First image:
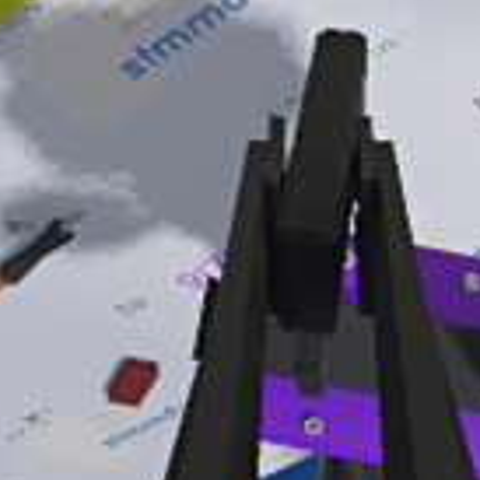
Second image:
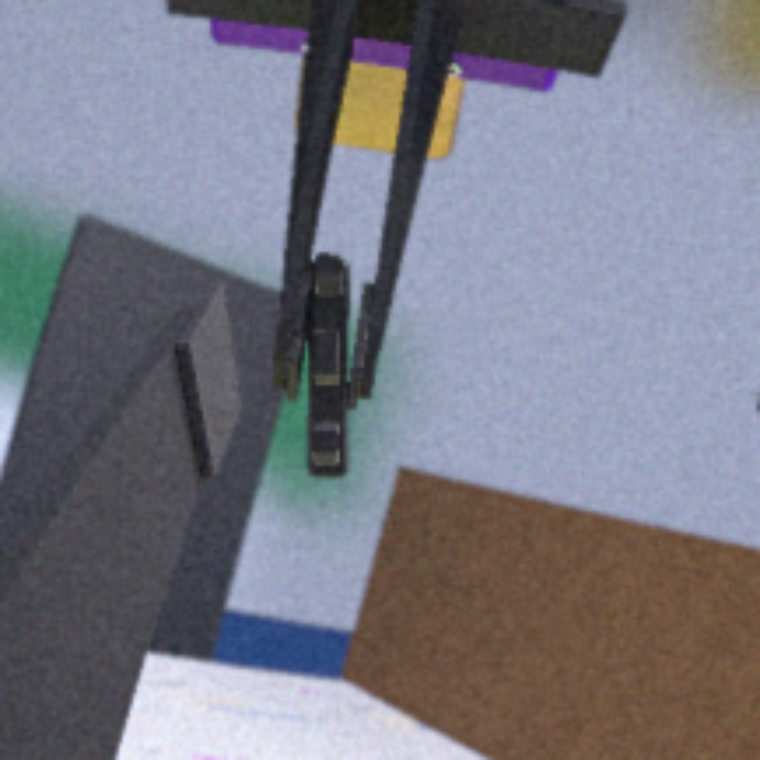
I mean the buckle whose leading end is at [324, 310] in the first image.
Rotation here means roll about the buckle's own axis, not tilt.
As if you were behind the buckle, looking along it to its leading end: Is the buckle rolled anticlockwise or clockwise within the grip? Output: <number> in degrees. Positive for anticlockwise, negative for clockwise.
-7
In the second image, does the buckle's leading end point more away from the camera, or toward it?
toward
